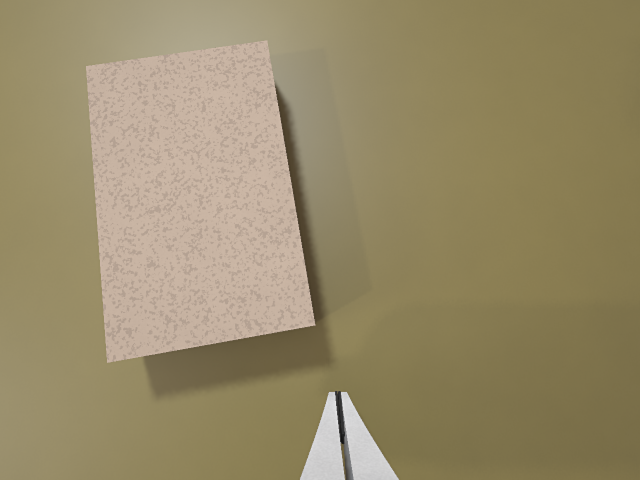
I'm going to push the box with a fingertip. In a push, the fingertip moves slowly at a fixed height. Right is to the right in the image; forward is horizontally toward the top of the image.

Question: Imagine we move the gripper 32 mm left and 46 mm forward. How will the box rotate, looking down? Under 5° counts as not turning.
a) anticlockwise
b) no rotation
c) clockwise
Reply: b

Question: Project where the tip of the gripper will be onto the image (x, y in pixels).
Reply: [259, 280]

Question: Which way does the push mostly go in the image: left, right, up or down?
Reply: up
